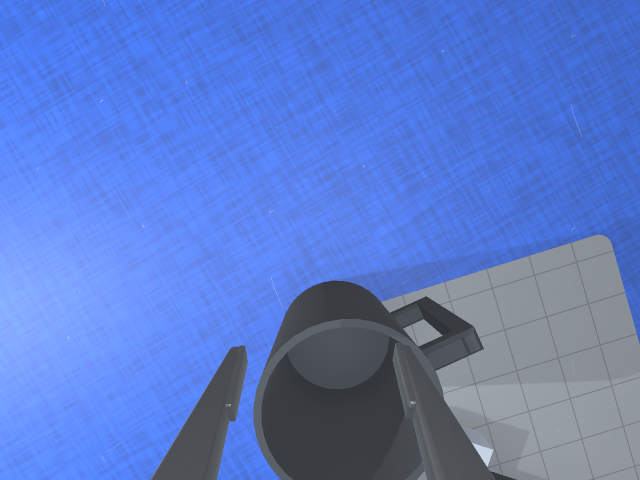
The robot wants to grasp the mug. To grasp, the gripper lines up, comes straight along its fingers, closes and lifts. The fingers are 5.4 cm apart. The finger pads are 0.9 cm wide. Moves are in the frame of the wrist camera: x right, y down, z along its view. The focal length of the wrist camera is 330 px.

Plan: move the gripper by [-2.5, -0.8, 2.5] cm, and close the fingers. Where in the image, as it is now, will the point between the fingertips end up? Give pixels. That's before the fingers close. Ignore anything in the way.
[264, 315]

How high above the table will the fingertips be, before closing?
10.1 cm

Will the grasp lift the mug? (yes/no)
no

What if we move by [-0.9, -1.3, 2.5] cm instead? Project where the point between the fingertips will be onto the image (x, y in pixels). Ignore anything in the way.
[299, 303]

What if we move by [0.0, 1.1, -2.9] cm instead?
[320, 425]
